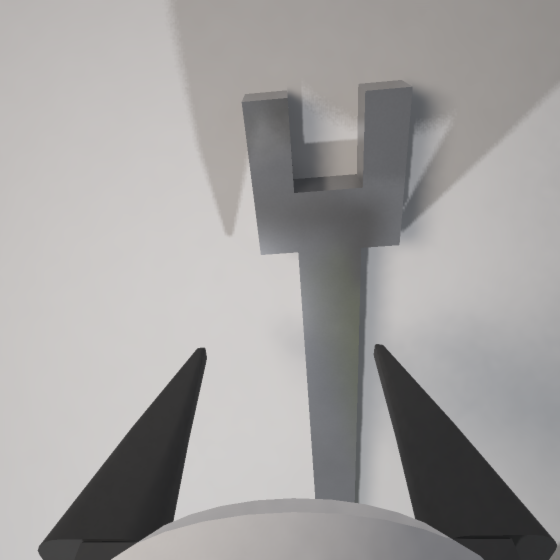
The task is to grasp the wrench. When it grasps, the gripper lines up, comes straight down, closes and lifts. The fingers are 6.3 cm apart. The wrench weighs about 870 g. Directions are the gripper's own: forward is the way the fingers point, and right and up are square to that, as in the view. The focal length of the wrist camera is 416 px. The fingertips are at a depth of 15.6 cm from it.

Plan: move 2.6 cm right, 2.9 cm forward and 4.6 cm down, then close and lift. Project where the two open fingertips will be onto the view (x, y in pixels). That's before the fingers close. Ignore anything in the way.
(280, 380) and (408, 378)

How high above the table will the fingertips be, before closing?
0.8 cm

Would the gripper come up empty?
No

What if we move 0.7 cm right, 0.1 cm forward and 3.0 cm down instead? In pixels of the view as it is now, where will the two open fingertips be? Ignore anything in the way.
(231, 404) and (382, 402)
